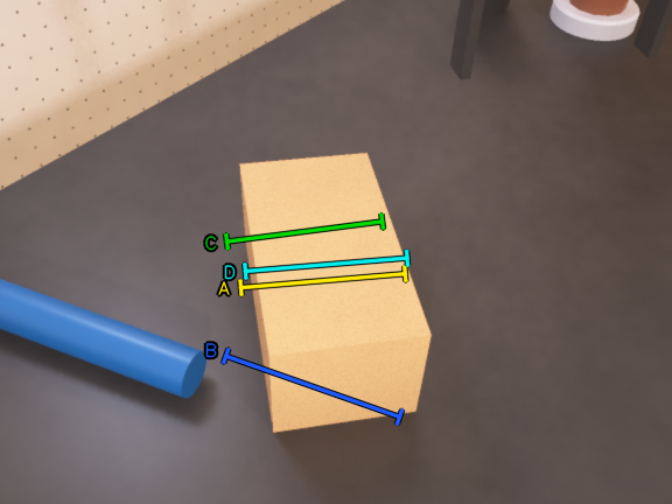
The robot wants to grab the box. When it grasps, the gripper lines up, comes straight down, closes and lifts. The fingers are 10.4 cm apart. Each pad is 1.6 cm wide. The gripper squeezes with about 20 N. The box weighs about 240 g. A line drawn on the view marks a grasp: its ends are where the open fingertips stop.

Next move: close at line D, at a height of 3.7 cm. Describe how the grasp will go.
It's held firmly, and lifts cleanly.
